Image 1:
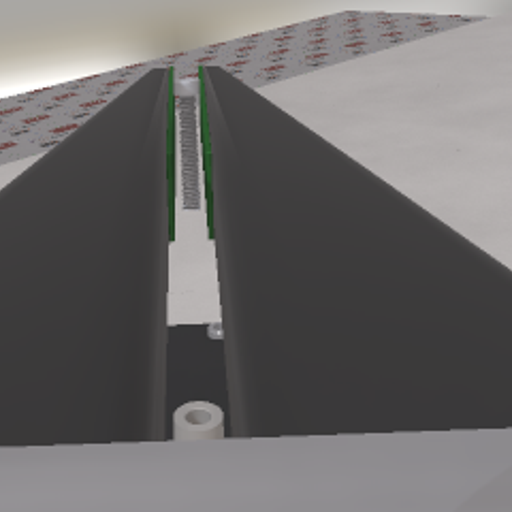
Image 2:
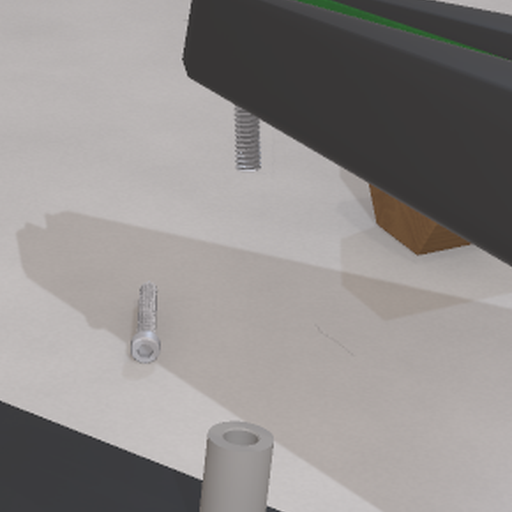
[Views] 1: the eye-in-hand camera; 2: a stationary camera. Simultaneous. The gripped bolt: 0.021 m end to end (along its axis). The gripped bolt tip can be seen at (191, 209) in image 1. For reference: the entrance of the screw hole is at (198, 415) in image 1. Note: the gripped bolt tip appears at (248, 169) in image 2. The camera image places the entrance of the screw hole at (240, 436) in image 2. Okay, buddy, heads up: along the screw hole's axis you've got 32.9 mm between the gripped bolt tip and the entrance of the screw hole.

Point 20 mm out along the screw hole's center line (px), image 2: (258, 281)
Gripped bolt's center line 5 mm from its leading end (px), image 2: (247, 126)
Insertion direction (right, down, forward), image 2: [-0.09, 0.94, 0.34]
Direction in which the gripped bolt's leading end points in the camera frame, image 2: [0.03, 0.96, 0.27]
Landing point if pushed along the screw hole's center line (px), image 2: (220, 428)
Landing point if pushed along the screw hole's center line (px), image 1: (198, 404)
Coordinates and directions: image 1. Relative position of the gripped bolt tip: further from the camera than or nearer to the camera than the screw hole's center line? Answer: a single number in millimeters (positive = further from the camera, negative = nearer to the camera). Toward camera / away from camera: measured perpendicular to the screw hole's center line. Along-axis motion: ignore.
3.0
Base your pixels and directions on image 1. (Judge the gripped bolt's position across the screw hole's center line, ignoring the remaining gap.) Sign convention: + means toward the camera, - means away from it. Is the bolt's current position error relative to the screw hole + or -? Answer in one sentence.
The error is -.
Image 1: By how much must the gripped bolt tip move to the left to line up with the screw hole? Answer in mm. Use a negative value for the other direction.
0.2
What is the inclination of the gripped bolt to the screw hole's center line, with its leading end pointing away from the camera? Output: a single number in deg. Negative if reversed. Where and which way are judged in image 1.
-8
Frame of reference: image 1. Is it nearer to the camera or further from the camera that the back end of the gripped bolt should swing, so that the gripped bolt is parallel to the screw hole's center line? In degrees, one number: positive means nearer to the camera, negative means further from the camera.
8
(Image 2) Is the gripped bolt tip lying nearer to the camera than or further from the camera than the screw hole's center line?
Further
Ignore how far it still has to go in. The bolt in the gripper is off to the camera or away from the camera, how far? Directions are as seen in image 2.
Away from the camera, 1.6 mm.
